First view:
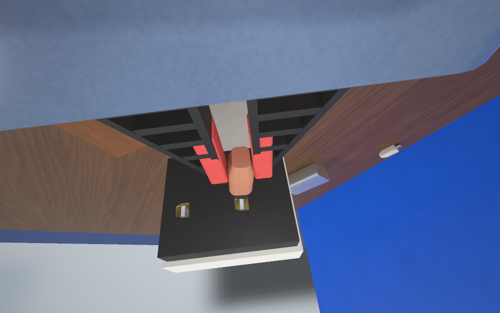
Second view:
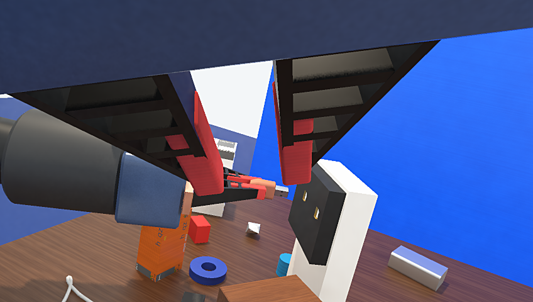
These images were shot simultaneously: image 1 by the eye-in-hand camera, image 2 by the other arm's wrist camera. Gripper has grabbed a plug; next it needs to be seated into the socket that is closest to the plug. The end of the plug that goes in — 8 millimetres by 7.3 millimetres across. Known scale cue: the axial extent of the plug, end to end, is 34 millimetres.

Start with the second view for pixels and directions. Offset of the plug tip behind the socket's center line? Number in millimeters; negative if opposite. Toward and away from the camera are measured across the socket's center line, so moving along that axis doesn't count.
0.8

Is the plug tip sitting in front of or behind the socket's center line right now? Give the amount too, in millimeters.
Behind, 0.8 mm

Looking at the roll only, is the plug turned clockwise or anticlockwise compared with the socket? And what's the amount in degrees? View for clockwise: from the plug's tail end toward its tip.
0 deg

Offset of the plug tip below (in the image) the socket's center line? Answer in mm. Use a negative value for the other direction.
-0.3

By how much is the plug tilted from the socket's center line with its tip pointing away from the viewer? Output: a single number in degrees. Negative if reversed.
-7

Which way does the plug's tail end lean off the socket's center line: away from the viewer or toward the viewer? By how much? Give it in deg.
Away, 7 deg
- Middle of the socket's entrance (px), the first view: (241, 203)
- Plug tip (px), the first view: (239, 192)
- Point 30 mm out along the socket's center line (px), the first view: (234, 179)
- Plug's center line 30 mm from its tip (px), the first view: (240, 161)
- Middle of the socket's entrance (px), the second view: (304, 196)
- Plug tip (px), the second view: (287, 193)
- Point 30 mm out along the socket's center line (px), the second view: (271, 191)
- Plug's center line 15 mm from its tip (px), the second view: (270, 190)
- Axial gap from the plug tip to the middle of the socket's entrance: 15.7 mm
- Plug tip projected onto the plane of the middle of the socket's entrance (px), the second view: (304, 195)
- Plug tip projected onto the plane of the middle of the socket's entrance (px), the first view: (242, 203)
